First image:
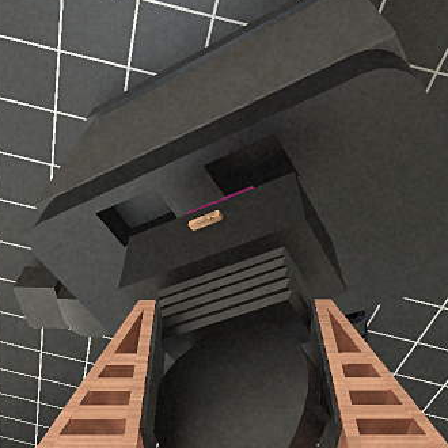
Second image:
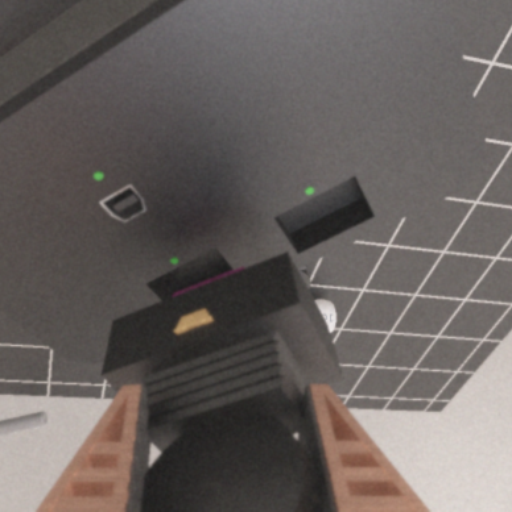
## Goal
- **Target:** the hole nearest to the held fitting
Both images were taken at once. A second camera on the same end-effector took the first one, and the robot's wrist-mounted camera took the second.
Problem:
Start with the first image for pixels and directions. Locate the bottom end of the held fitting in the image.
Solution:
[229, 214]
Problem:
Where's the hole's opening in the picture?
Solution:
[251, 170]
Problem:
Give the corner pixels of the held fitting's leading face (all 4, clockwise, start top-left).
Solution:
[188, 211], [251, 186], [270, 216], [209, 240]
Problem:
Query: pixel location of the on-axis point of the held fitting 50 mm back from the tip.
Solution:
[238, 402]
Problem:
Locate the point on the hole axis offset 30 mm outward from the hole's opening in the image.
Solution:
[247, 242]
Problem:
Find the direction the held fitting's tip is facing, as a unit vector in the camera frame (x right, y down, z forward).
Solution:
[0.01, -0.53, 0.85]
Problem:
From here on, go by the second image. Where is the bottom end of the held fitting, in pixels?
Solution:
[219, 295]
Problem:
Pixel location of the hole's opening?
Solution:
[194, 282]
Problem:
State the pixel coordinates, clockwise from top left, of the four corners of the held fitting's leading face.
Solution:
[175, 293], [242, 266], [263, 298], [197, 323]
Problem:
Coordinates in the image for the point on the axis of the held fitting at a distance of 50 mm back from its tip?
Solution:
[227, 496]
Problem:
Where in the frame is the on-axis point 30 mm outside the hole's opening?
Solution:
[205, 372]
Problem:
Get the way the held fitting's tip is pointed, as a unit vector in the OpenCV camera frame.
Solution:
[0.01, -0.53, 0.85]
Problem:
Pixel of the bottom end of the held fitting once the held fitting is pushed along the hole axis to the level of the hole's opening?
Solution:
[213, 264]
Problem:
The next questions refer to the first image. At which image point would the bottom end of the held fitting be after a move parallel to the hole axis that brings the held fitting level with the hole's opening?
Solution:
[232, 188]
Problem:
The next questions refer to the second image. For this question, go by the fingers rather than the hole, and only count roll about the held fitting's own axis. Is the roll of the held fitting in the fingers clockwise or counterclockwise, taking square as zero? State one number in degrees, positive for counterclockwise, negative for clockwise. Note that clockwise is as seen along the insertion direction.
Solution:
27.0
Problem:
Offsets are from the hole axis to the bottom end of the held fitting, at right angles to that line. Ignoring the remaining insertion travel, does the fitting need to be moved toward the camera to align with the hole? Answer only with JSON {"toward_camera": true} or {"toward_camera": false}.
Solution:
{"toward_camera": false}
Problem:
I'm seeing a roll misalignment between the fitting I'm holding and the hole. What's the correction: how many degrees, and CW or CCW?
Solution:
3.2° CCW
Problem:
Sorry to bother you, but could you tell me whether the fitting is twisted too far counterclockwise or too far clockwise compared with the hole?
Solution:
Clockwise
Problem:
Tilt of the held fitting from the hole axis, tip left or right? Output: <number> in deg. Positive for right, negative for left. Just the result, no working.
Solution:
5.3
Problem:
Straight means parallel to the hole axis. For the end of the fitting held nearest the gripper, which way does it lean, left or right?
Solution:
left
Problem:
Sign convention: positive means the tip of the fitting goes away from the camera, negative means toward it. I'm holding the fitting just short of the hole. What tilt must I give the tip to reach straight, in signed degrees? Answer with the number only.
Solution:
-3.9
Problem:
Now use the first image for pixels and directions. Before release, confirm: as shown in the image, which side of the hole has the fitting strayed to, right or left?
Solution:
Left
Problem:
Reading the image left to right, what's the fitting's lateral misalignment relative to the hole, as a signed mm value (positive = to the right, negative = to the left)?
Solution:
-5.2 mm
